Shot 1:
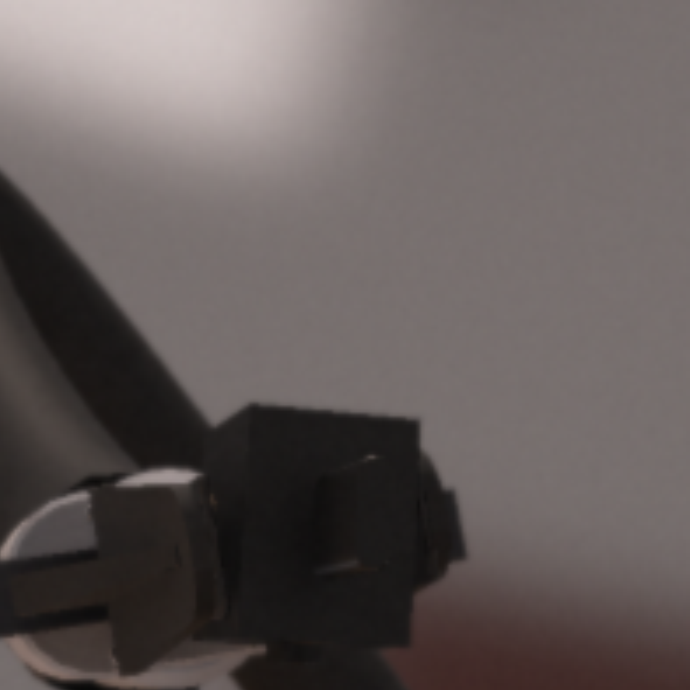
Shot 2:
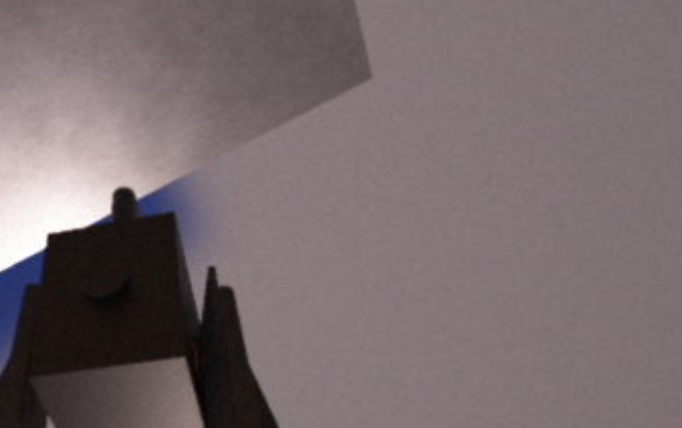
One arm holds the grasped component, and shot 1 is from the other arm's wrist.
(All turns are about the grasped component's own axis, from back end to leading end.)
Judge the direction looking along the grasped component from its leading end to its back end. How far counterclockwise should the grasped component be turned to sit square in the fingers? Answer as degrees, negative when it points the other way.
13
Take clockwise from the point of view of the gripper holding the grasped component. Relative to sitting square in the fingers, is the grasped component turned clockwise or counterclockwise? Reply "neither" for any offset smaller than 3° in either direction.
counterclockwise
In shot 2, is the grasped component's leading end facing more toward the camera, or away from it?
away
